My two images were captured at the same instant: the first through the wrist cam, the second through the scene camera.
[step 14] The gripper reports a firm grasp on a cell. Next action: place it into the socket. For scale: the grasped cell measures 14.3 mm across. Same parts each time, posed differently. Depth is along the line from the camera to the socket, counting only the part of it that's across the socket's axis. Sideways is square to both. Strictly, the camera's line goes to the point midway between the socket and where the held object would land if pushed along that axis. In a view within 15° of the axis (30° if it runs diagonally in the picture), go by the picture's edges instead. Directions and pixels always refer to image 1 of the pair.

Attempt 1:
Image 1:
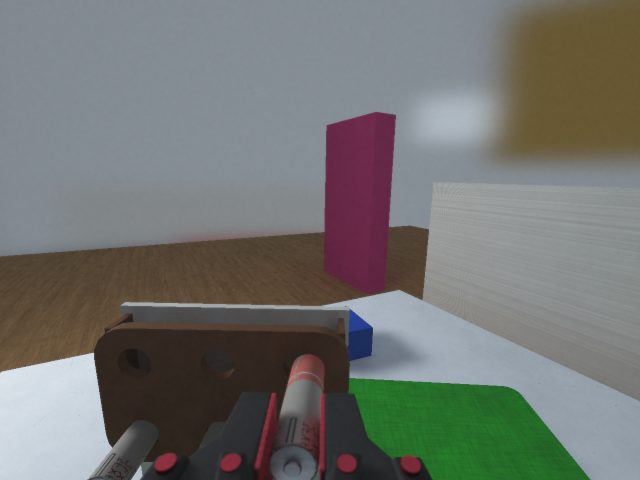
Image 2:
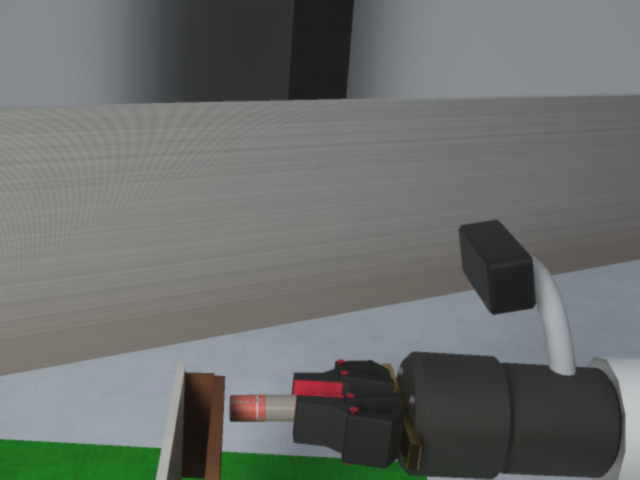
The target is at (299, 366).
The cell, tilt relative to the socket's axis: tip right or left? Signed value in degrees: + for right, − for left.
2

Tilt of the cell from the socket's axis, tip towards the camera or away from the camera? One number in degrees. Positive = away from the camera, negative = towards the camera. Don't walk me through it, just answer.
3

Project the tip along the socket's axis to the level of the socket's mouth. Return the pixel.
(308, 364)

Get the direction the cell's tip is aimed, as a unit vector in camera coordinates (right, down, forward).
[0.03, -0.16, 0.99]

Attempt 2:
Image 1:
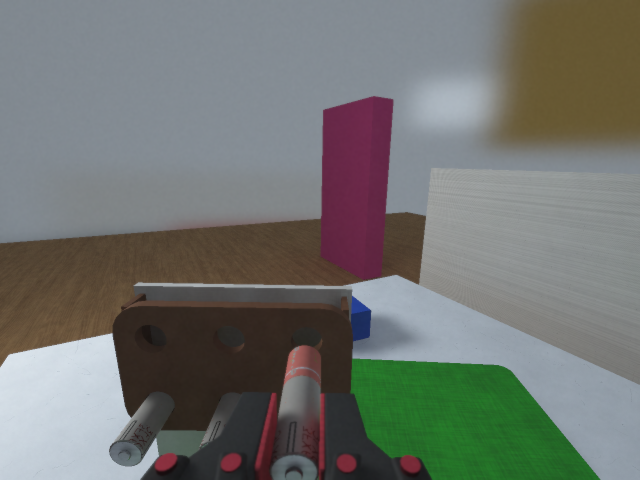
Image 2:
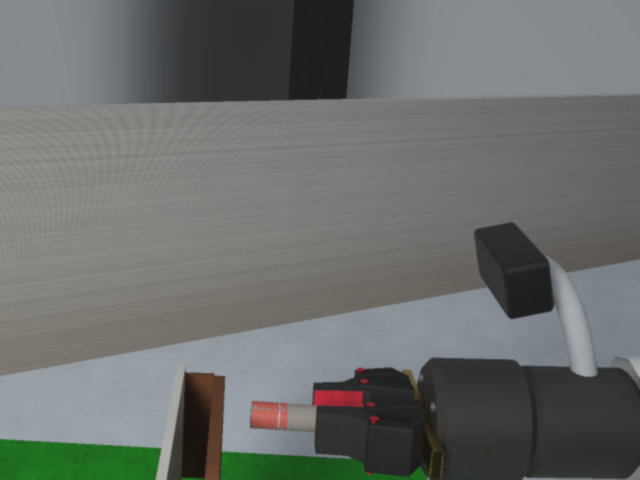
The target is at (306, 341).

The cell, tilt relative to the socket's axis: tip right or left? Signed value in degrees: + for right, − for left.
0

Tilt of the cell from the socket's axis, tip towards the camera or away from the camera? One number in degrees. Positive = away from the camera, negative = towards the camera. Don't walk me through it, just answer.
-2

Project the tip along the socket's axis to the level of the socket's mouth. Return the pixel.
(306, 340)

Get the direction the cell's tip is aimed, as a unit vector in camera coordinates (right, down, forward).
[-0.01, -0.29, 0.96]

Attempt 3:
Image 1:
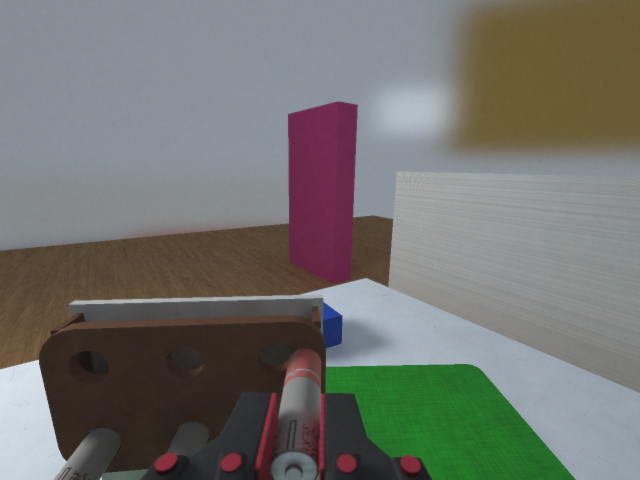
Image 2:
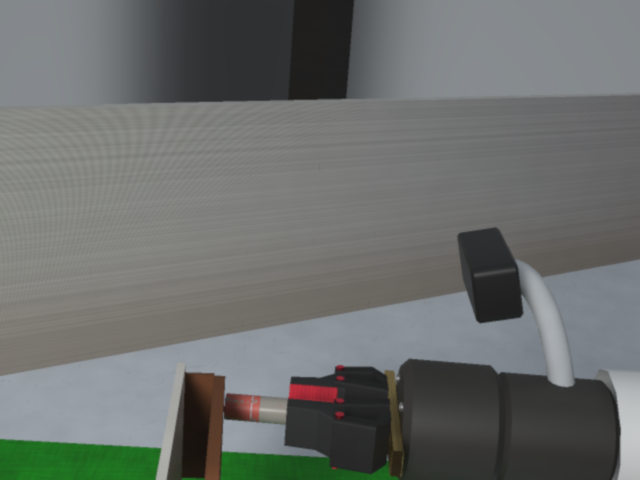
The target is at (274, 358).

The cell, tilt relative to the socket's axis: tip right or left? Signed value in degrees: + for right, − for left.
6

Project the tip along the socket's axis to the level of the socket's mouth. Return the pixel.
(304, 361)

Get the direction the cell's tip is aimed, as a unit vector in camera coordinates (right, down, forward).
[-0.01, -0.24, 0.97]

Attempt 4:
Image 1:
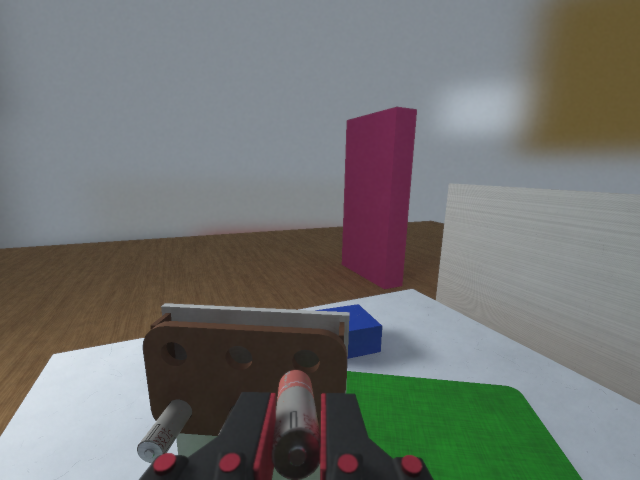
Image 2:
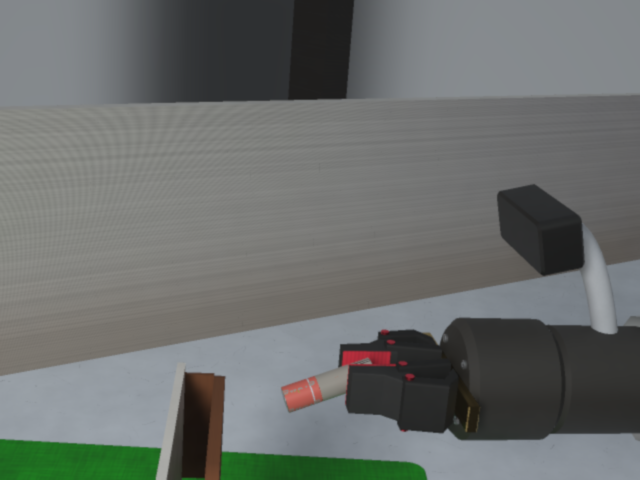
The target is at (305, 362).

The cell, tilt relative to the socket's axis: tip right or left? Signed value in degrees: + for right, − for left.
-6

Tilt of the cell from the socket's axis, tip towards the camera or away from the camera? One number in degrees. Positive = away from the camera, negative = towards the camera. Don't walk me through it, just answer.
20

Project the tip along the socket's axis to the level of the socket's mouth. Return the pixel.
(305, 346)

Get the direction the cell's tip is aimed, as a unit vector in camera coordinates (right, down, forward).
[-0.12, 0.07, 0.99]

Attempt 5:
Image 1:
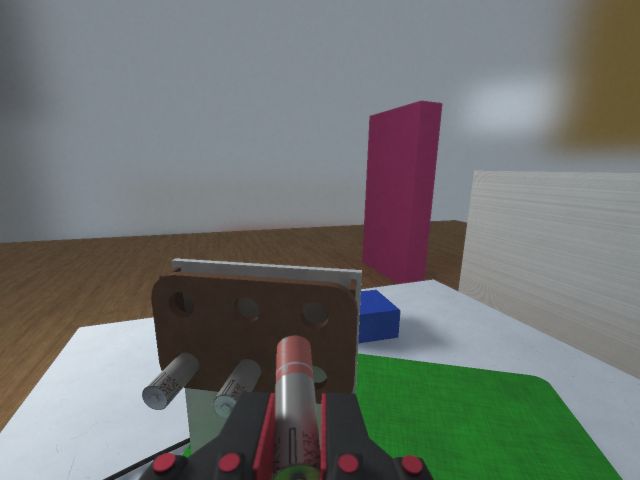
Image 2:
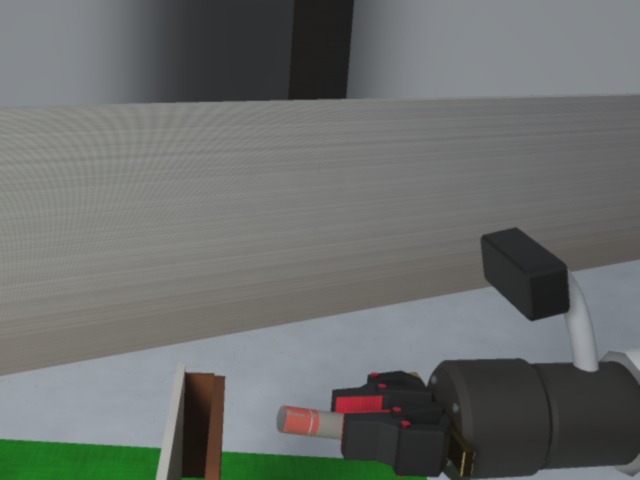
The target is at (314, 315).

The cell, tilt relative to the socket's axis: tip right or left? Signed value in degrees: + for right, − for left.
-19

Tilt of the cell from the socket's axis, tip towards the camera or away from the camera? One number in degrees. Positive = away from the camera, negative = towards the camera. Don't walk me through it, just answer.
-8

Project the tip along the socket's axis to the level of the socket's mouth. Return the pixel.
(307, 315)

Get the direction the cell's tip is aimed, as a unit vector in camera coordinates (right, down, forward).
[-0.12, -0.46, 0.88]
